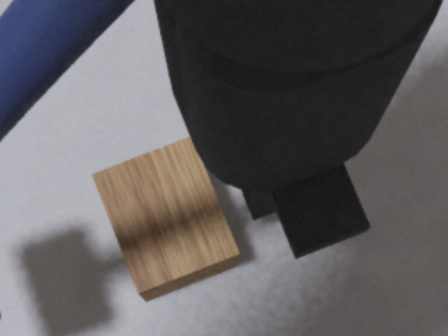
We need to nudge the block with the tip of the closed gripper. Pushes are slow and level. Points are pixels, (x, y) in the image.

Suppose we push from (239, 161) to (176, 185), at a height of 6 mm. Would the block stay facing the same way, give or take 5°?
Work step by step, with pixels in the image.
In the image, it goes mostly left.
The center of mass is at (168, 221). Projected to the push's height, it's at (169, 226).
The push's line passes above the center of mass.
Pushing left, above the center of mass, turns it counterclockwise.
Answer: No
